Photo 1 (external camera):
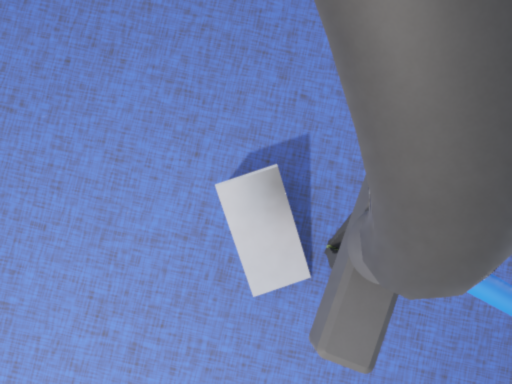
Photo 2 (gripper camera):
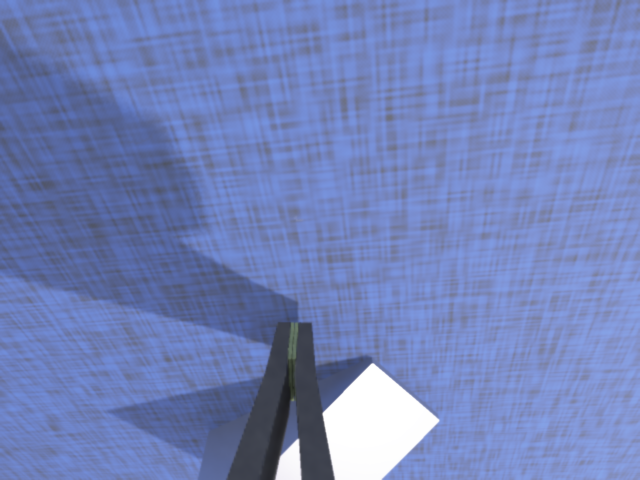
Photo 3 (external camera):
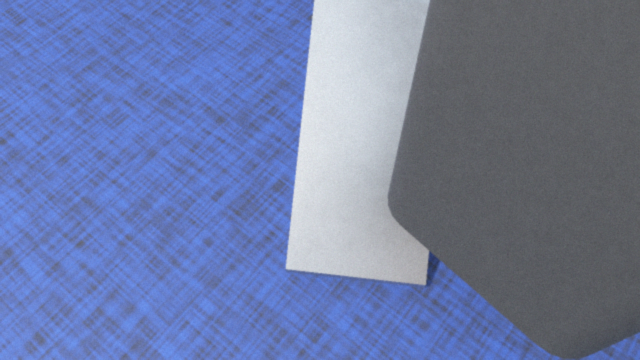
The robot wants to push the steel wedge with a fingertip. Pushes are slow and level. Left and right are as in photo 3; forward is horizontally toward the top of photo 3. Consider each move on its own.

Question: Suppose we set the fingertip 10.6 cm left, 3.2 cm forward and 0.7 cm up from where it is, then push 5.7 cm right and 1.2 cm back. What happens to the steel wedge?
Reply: It slides, and turns counterclockwise by about 40° (seen from above).

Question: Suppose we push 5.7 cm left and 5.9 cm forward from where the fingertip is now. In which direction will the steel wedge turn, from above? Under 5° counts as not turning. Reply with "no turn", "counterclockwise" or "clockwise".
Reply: clockwise

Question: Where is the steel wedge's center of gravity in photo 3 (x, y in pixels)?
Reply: (370, 119)

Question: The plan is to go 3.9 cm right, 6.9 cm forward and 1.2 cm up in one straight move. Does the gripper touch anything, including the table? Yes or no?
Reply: No

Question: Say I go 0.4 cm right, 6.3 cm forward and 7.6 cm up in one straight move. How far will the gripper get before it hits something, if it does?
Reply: All the way

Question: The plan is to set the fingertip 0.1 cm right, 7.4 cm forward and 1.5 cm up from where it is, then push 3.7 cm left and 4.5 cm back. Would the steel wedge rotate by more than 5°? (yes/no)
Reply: yes

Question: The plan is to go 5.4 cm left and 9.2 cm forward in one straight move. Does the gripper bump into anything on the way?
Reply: Yes

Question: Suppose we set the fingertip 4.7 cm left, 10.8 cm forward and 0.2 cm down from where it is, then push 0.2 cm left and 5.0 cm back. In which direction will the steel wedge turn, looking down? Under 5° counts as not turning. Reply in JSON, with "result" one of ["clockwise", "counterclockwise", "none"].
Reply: {"result": "none"}

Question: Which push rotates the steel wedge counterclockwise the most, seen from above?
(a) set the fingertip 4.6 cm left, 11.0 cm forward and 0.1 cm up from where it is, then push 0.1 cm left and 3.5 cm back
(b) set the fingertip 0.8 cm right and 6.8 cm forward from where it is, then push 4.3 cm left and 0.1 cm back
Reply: (b)

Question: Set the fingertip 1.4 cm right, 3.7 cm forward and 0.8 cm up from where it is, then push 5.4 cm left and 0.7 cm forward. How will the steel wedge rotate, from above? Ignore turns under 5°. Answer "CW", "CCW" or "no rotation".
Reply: CW

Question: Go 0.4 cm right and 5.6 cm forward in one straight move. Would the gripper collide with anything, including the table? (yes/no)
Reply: no

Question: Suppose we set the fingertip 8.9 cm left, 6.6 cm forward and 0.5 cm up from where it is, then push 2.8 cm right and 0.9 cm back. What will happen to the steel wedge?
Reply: It slides along with almost no turn.

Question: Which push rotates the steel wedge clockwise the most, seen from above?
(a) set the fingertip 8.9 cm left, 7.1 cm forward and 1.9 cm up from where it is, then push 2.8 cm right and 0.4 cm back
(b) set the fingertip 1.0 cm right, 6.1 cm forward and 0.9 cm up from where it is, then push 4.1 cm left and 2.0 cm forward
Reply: (a)
